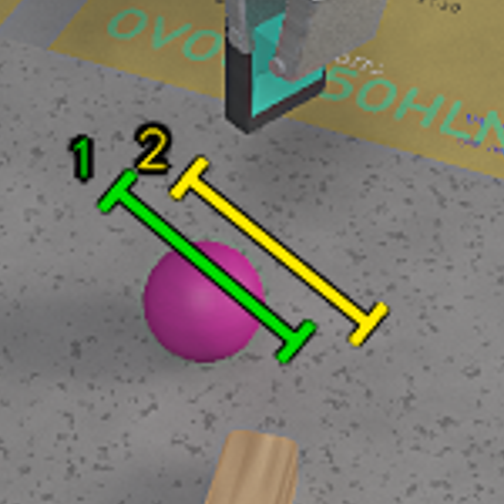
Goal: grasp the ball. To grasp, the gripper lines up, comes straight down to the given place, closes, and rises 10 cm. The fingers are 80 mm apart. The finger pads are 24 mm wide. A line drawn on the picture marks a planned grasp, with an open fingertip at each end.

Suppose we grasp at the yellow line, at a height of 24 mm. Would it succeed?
No
